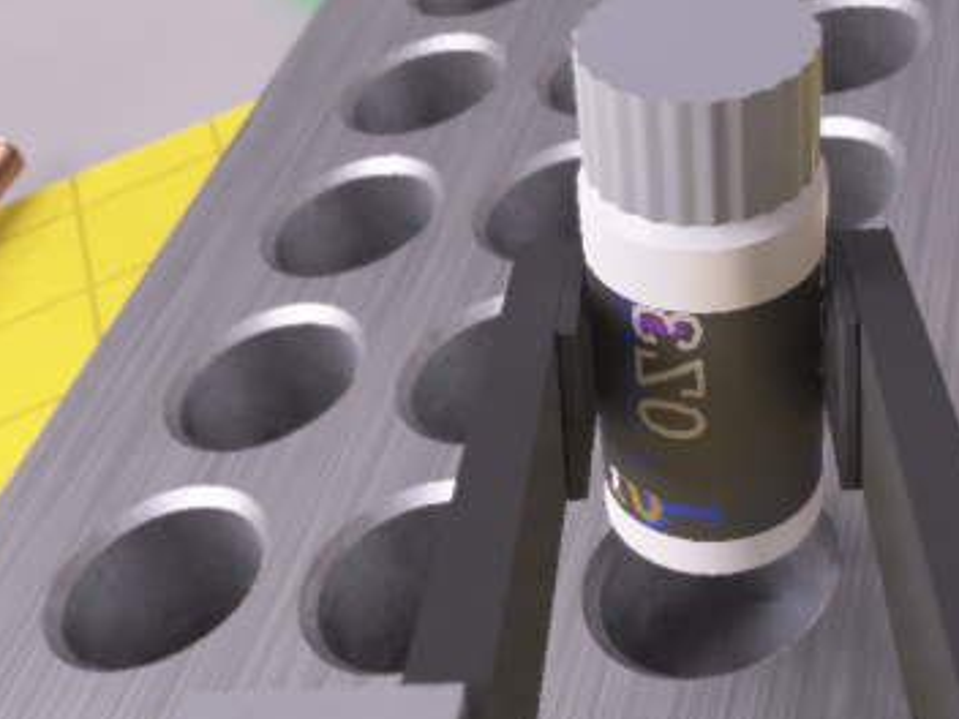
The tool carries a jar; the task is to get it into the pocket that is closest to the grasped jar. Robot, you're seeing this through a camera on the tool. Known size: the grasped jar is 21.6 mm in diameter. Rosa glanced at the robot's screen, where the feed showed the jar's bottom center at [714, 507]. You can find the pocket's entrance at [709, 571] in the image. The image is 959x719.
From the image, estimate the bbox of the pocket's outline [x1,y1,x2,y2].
[596, 485, 825, 666]
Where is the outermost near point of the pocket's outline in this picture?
[738, 658]
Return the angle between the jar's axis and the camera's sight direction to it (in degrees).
44.2
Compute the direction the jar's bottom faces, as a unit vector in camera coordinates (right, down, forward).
[0.04, 0.79, 0.61]
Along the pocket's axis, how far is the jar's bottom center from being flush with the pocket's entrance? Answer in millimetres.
4.2 mm
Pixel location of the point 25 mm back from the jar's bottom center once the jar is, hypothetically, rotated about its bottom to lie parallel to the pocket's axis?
[652, 323]
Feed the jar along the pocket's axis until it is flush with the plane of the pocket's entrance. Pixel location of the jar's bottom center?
[724, 535]
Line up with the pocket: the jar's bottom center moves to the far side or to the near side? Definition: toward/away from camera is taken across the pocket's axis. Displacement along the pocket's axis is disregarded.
Near side
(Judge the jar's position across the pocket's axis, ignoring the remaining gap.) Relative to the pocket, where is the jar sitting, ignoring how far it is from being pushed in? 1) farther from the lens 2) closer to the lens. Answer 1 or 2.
1
